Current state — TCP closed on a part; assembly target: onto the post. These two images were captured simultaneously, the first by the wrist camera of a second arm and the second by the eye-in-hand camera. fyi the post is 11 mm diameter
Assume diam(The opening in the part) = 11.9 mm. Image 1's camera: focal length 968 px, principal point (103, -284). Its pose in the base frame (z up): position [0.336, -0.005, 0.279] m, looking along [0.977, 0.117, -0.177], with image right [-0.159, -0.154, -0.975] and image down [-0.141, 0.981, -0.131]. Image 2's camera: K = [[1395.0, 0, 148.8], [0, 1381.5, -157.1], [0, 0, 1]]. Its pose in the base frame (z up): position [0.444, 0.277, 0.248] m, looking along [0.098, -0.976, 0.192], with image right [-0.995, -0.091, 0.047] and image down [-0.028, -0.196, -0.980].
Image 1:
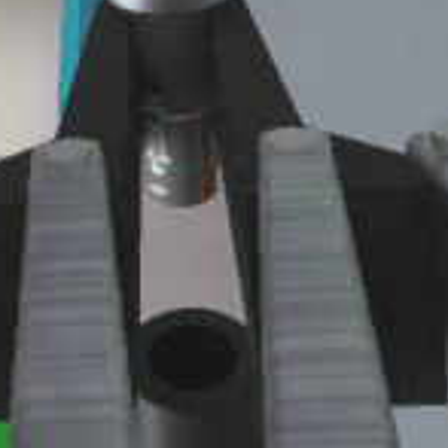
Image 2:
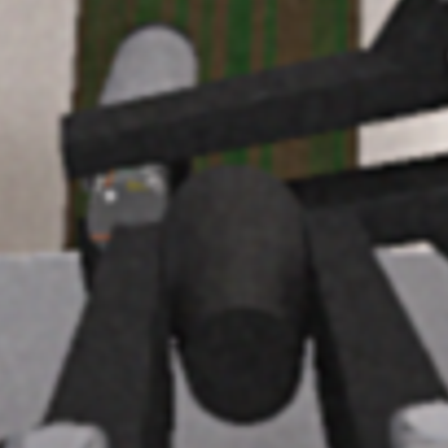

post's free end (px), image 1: (180, 185)
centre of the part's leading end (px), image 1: (192, 355)
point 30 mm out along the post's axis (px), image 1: (192, 373)
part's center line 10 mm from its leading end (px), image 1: (197, 424)
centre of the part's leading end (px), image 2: (233, 238)
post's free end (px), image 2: (126, 220)
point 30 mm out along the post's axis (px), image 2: (112, 293)
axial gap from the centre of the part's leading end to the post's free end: 15.3 mm
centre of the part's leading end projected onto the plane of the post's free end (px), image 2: (231, 205)
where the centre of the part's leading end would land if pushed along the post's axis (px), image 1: (186, 248)
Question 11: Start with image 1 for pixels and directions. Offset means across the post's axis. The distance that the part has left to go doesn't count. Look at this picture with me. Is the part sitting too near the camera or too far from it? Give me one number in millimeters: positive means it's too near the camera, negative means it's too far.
+14.6 mm
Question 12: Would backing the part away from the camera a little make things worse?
No
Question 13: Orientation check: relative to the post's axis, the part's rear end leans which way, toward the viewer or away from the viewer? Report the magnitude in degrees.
0.0°
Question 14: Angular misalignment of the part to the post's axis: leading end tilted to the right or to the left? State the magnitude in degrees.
0.0°
